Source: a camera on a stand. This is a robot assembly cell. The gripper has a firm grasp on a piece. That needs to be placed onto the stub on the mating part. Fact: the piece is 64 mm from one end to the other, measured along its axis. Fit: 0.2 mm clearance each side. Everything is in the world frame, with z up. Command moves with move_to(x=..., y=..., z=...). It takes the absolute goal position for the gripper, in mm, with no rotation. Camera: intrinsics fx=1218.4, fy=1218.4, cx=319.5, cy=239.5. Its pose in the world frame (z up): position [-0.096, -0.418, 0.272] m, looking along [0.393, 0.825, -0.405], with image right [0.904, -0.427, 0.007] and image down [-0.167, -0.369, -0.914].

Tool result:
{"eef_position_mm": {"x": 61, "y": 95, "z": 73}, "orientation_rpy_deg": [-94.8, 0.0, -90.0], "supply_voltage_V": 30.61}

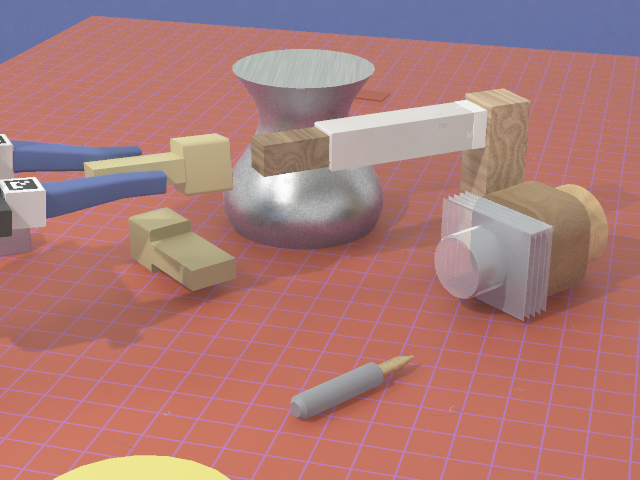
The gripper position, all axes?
{"x": 61, "y": 95, "z": 73}
